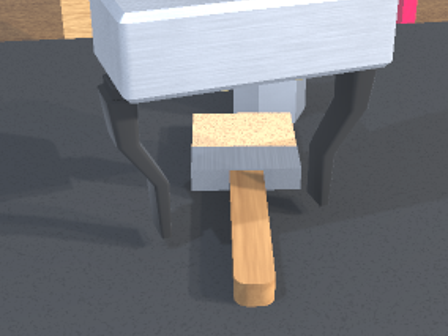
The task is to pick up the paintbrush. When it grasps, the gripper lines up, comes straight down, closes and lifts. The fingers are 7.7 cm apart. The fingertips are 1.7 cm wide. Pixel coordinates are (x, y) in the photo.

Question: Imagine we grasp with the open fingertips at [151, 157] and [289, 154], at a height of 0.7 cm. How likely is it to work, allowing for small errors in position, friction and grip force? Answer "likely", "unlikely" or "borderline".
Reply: unlikely
